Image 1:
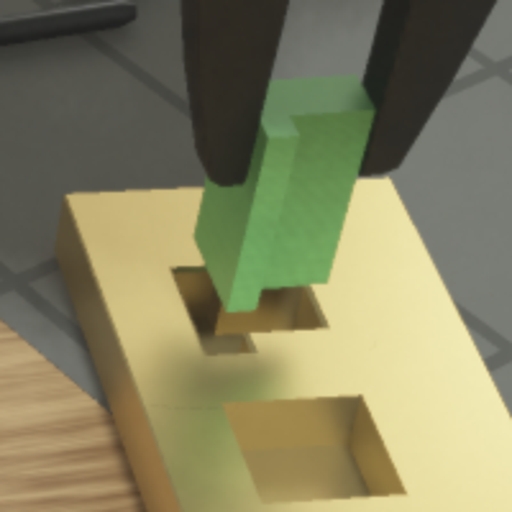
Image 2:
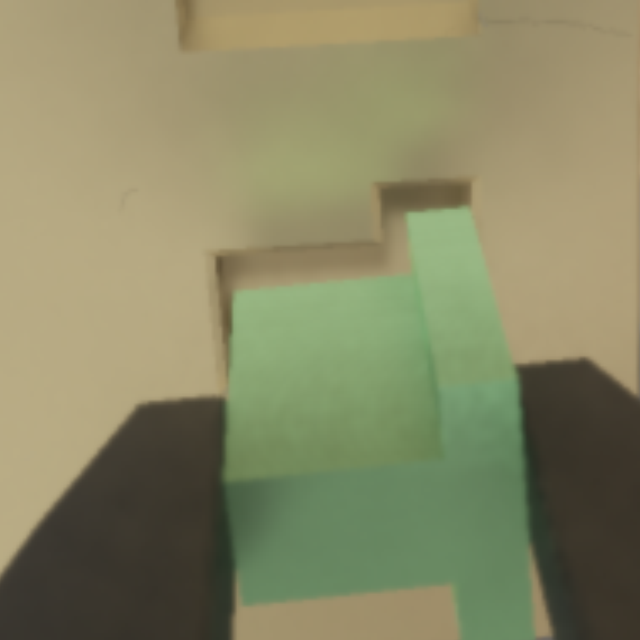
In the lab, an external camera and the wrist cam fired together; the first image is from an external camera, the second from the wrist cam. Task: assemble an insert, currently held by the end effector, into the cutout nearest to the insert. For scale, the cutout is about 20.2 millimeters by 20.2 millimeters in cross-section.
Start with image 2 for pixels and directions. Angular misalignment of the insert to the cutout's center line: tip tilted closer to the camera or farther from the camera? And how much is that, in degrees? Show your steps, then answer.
Tip at [359, 332]
30 mm back along its center line: [378, 507]
If it were straight, that would be at [378, 520]
The difference has a component of 12.3 px closer to the camera
At about 14.4 px/mm, that's 12.3 / 14.4 = 0.9 mm
Its rear end leans asin(0.9 / 30) = 2° that way, so its tip points farther from the camera
=> farther, 2°
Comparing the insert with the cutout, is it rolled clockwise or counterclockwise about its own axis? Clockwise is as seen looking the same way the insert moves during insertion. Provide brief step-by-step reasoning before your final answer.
Across its tip, its midline runs from [240, 344] to [478, 321]
Matched to the cutout, that would run from [240, 340] to [478, 324]
So it's rolled about 2° counterclockwise
=> counterclockwise
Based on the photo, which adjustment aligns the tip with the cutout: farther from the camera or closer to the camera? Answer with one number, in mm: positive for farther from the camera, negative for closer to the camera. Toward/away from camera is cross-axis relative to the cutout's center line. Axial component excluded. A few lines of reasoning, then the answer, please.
Image 2: tip at [359, 332], cutout at [349, 316]
Image 1: tip at [264, 269], cutout at [253, 307]
Let g be the gap along the axis, d the offset away from image 2's camera, and s the offset to the right in image 2
s ≈ 0.7 mm
In image 2 it looks 1.3 mm out along the axis: 0.38 g + 0.93 d - 0.01 s = 1.3
In image 1 it looks 5.9 mm out along the axis: 0.79 g + 0.56 d - 0.26 s = 5.9
Solving: g = 9.4 mm, d = -2.4 mm
=> 2.4
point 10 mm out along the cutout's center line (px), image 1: [264, 257]
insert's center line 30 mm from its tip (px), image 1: [303, 112]
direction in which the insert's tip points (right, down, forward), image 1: [-0.05, 0.69, 0.73]
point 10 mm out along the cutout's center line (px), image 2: [353, 366]
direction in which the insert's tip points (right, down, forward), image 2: [-0.09, -0.43, 0.90]
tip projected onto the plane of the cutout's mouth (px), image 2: [355, 286]
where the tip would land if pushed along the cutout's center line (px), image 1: [253, 317]
